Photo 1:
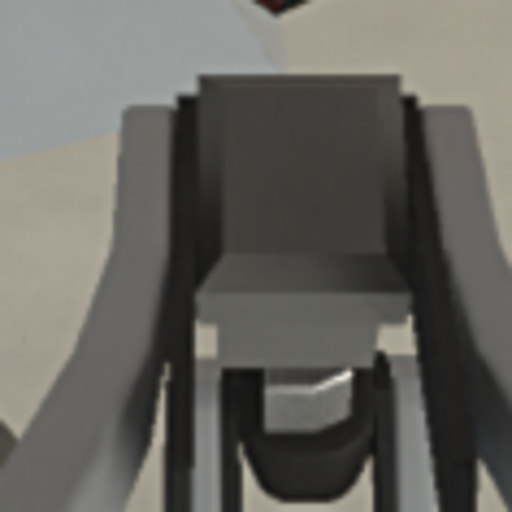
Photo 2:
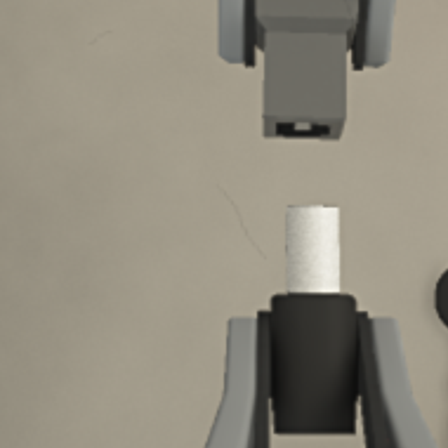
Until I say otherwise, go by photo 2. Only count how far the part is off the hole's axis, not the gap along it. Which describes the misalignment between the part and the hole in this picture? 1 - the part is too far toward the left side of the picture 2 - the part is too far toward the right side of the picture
2
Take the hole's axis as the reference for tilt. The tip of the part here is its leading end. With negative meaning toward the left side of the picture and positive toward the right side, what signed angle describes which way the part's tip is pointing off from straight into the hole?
-2°
